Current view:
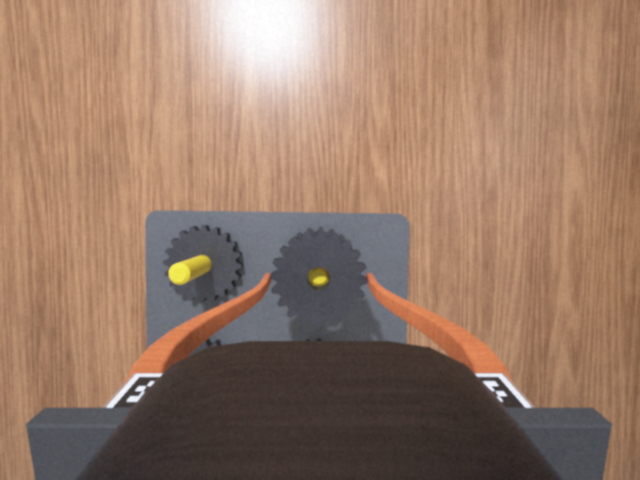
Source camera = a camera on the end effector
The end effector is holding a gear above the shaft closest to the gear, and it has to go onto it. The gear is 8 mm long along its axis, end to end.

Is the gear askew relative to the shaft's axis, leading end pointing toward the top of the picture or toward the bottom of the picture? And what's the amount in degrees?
0 degrees
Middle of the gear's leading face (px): (318, 276)
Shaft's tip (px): (318, 276)
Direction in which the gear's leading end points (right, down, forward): [0.00, -0.05, 1.00]
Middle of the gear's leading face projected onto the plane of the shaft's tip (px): (318, 276)
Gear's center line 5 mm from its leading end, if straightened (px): (318, 278)
